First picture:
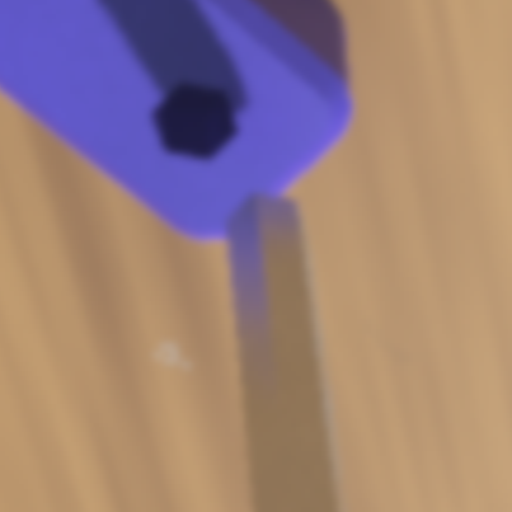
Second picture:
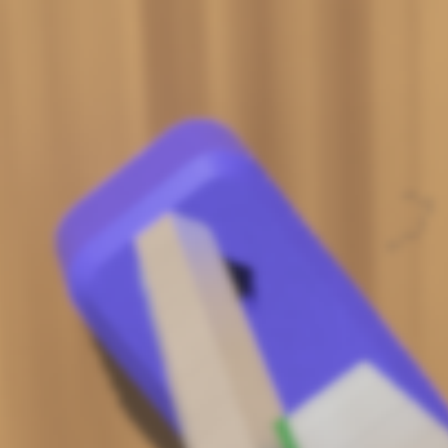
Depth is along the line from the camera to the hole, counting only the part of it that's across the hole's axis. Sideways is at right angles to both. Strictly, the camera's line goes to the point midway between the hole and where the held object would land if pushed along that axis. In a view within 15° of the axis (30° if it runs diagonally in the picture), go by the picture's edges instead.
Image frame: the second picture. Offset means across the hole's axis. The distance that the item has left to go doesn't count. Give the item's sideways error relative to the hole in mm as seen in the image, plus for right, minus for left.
-1.7 mm
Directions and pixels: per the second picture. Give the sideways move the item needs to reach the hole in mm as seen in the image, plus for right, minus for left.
+1.7 mm
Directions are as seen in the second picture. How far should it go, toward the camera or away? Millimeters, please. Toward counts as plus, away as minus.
-7.6 mm
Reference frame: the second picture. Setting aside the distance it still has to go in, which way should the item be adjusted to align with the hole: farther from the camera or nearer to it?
Farther
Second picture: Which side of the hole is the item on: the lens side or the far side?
the lens side
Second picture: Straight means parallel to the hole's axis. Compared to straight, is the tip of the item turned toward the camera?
No
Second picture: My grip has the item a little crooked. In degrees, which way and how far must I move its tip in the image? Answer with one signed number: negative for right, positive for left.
2°
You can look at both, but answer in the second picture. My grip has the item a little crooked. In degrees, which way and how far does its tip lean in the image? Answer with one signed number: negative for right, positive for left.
-2°
